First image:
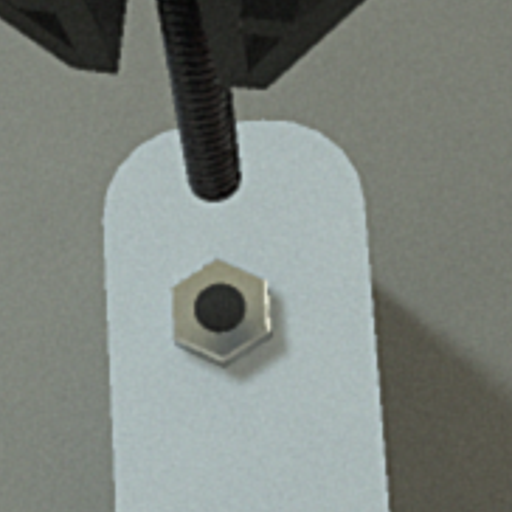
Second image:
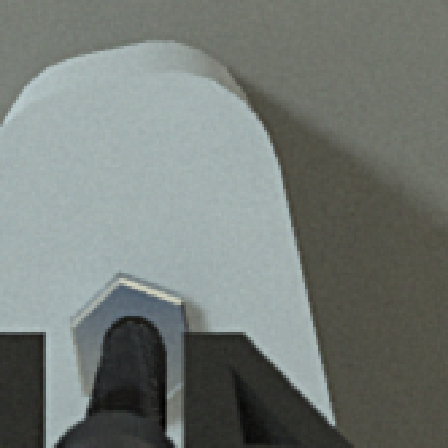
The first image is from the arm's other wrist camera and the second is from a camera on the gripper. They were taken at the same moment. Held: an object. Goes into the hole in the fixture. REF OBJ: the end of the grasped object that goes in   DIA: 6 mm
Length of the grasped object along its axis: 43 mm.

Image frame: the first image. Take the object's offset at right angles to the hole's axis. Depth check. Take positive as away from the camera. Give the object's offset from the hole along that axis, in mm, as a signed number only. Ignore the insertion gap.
+5.4

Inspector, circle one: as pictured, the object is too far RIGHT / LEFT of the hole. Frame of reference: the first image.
Right

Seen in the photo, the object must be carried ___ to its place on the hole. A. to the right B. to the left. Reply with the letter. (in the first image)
B

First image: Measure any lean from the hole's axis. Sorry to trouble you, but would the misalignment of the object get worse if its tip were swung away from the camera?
No

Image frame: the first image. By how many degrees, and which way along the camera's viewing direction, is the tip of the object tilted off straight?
7° toward the camera
